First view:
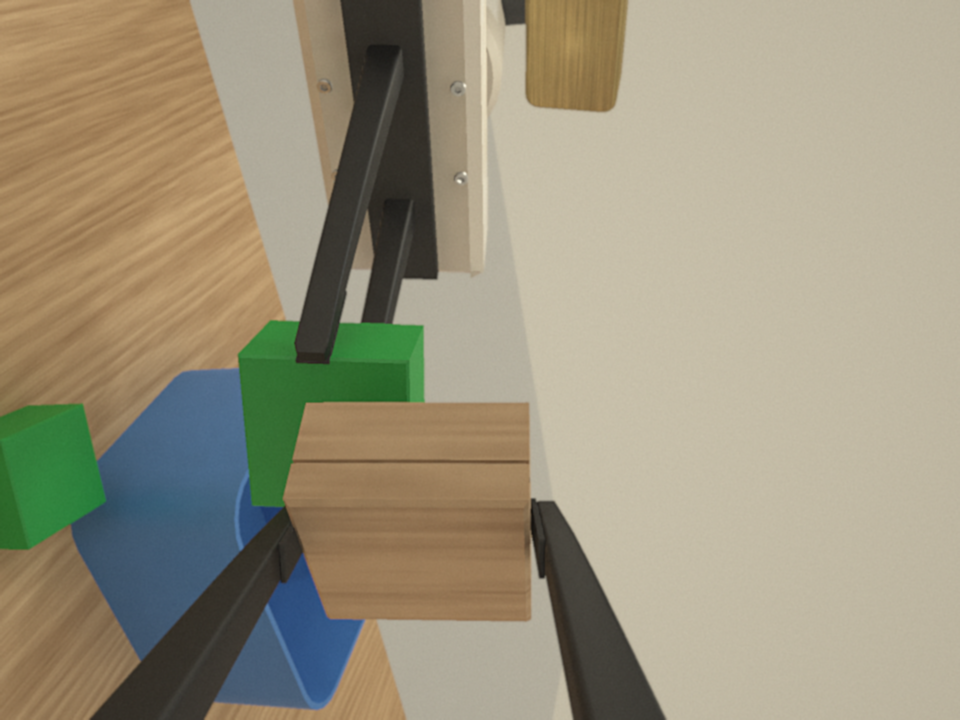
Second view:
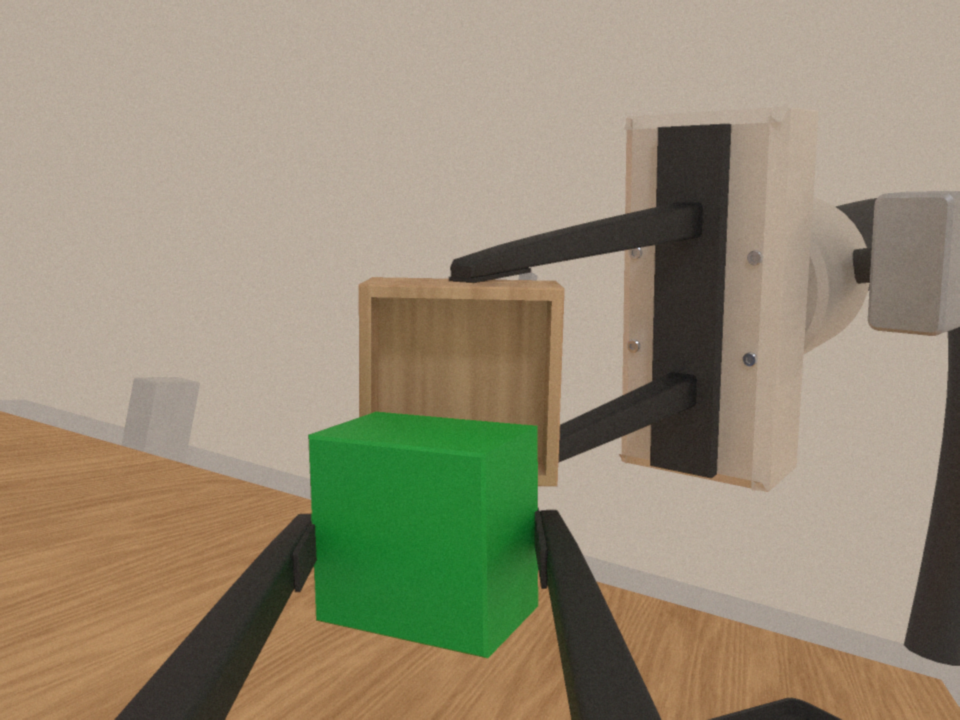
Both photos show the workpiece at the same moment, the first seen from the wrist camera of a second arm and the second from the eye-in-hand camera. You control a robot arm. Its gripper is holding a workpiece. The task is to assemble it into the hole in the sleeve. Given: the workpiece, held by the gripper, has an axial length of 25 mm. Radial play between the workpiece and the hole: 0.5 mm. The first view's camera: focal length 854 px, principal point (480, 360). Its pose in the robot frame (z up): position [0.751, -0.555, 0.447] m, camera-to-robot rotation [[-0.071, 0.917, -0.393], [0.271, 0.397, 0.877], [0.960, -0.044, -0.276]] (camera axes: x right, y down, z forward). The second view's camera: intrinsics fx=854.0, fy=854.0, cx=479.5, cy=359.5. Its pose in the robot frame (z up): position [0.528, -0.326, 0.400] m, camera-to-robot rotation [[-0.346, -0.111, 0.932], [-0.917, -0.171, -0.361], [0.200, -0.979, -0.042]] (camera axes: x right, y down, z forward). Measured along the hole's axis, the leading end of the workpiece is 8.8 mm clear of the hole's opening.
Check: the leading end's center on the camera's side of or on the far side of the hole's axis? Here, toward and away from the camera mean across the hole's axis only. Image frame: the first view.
Far side
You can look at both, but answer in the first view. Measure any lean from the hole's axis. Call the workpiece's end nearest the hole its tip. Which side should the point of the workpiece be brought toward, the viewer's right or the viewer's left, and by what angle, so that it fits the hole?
The viewer's right, 6°
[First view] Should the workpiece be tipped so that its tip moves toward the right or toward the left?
Its tip should move toward the right.
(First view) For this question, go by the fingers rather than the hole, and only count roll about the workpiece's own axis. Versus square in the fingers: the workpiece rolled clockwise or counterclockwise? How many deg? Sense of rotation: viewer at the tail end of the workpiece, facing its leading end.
0°
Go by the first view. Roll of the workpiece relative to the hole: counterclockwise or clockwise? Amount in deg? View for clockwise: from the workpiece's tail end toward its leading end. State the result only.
Counterclockwise, 2°
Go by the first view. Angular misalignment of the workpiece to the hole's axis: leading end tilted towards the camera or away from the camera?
Towards
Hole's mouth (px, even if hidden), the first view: (427, 468)
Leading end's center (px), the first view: (326, 437)
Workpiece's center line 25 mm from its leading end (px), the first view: (350, 393)
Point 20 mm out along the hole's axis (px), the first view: (435, 398)
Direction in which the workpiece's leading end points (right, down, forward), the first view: [-0.07, 0.35, -0.93]
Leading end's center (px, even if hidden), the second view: (456, 505)
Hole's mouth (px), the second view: (459, 387)
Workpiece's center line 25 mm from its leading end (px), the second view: (393, 543)
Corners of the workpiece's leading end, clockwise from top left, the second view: (380, 413), (535, 427), (536, 601), (385, 573)
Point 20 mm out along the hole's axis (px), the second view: (456, 408)
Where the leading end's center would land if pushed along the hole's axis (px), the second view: (457, 491)
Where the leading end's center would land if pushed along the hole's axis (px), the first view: (319, 469)
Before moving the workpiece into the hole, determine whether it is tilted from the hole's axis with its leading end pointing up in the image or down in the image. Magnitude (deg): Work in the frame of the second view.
Down, 1°
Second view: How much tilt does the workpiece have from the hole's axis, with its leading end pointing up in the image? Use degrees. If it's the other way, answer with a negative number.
-1
